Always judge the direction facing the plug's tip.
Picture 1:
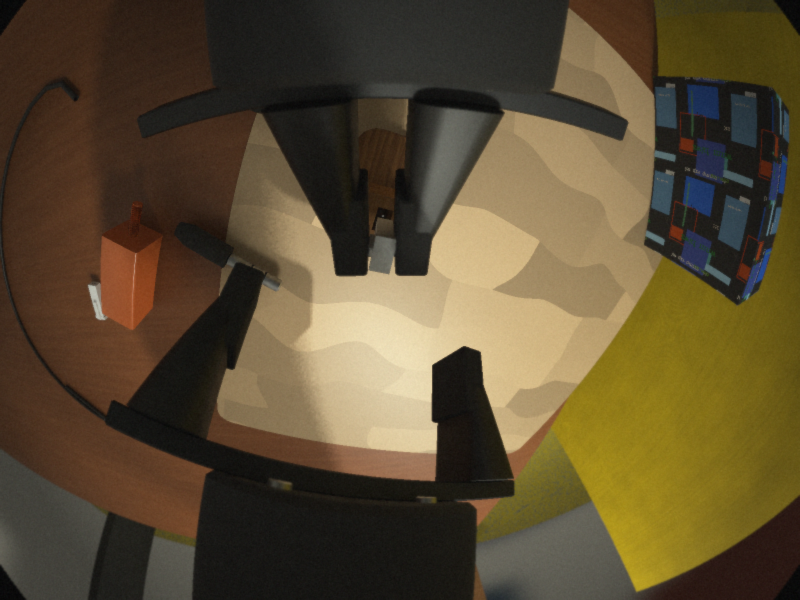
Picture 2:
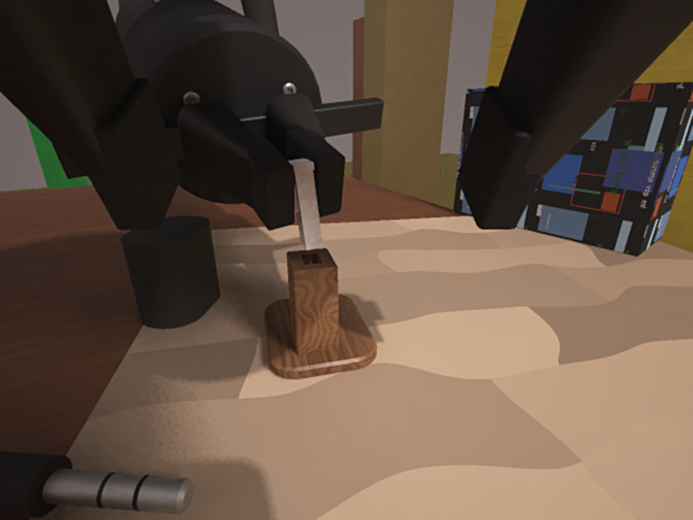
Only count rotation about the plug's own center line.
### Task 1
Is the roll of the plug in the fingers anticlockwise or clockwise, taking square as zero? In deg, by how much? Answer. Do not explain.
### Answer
Anticlockwise, 12°

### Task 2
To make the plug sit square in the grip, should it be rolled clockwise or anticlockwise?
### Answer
Clockwise
